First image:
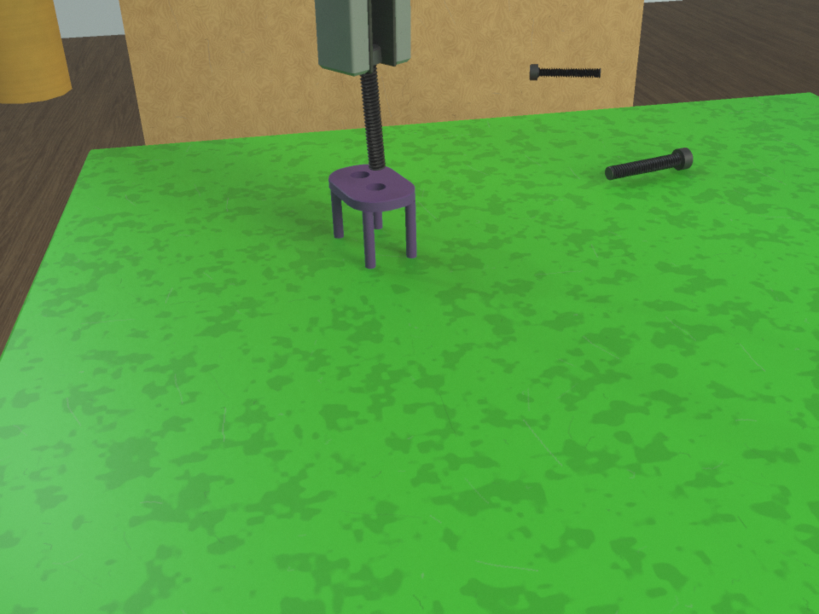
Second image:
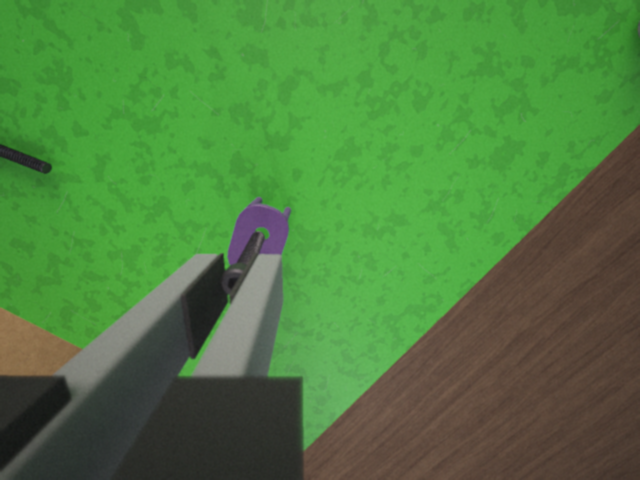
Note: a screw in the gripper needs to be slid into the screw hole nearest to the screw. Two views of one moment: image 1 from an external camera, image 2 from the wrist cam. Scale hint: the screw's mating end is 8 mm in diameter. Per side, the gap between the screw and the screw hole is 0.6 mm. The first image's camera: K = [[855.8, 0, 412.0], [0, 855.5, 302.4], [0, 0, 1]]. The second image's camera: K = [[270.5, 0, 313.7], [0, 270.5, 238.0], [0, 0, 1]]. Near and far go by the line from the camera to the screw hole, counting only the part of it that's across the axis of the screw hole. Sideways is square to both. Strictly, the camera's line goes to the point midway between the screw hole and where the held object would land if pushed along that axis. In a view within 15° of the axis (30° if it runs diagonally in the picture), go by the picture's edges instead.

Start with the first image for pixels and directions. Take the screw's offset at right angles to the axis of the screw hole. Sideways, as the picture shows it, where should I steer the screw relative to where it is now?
Further left
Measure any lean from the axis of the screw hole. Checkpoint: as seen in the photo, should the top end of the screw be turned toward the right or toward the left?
right
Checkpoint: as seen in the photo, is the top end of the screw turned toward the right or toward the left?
left
